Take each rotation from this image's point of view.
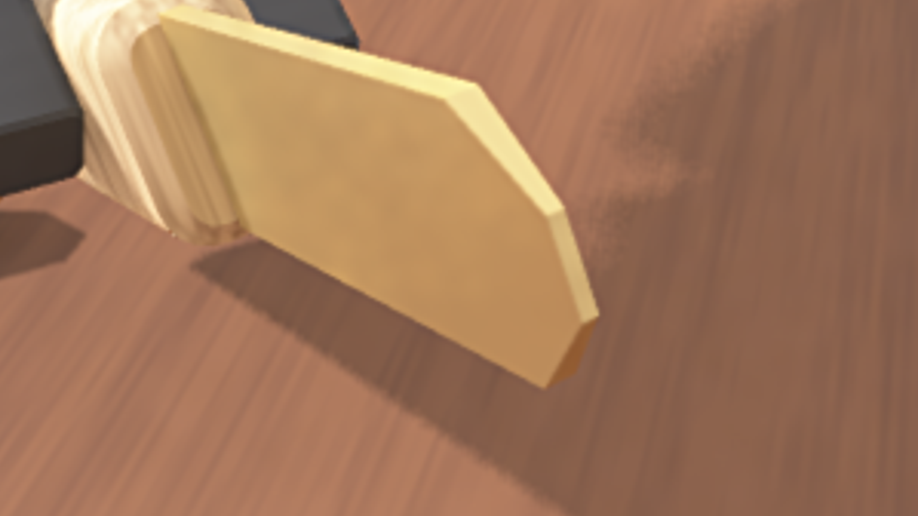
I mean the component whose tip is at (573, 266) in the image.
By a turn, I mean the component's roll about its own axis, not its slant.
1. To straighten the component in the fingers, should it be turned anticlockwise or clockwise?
clockwise

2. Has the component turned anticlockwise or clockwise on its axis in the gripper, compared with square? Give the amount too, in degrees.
7° anticlockwise
